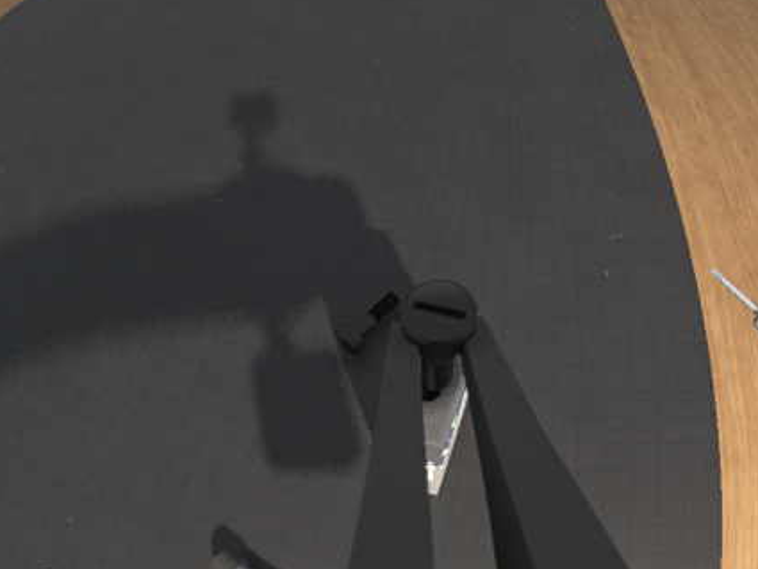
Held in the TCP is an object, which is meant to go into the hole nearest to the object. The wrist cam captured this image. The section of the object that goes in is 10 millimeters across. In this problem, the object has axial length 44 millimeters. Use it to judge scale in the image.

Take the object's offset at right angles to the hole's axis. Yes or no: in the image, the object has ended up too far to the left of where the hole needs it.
No

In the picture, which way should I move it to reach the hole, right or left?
left

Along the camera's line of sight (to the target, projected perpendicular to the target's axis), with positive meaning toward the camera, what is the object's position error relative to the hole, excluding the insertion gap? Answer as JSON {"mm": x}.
{"mm": 3.0}

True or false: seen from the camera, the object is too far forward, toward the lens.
True

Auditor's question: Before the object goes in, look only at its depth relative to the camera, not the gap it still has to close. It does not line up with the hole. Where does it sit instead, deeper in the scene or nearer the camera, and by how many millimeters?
Nearer the camera, 3.0 mm
